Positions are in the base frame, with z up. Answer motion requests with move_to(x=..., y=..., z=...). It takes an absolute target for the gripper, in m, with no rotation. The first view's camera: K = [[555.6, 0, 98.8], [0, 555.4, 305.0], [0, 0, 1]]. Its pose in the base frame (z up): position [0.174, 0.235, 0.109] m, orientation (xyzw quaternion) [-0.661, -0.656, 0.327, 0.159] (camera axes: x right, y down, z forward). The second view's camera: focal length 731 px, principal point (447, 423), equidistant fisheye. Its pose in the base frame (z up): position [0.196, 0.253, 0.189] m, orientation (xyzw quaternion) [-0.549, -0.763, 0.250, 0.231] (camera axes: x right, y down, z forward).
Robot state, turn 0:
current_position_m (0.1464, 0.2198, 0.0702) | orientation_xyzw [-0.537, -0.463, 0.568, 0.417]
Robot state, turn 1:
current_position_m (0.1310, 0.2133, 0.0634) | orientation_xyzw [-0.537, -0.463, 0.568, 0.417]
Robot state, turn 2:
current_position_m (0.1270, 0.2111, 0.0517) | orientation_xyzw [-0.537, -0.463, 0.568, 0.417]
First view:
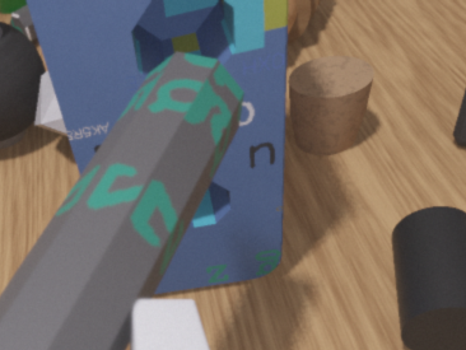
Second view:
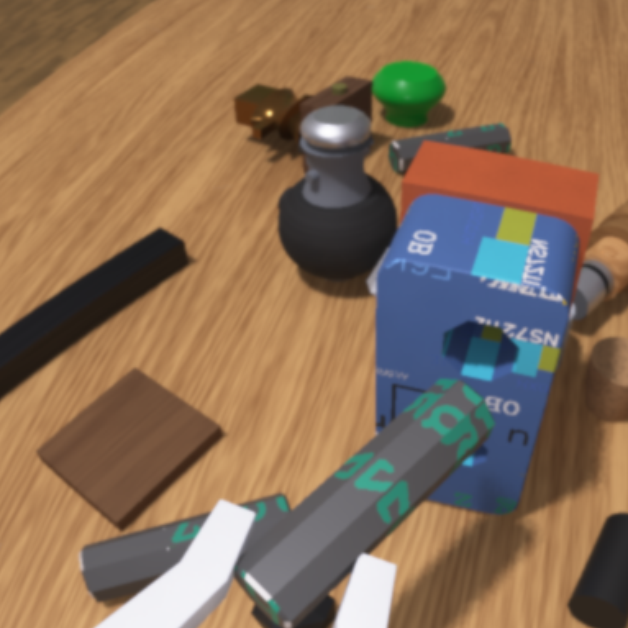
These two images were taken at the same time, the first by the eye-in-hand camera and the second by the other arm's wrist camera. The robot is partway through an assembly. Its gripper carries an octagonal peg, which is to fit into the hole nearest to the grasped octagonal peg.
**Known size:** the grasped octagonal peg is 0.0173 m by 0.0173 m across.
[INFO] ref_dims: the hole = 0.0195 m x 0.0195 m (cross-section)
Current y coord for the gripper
0.2111 m
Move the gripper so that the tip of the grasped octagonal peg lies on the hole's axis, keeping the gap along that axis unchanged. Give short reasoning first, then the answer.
Now at (0.1270, 0.2111, 0.0517)
Move by (0.0000, -0.0002, 0.0028)
x: 0.1270 + 0.0000 = 0.1270
y: 0.2111 - 0.0002 = 0.2109
z: 0.0517 + 0.0028 = 0.0545
=> move_to(x=0.1270, y=0.2109, z=0.0545)
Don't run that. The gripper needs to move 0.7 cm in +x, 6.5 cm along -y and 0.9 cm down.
move_to(x=0.1340, y=0.1461, z=0.0427)
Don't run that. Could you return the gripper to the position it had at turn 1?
move_to(x=0.1310, y=0.2133, z=0.0634)
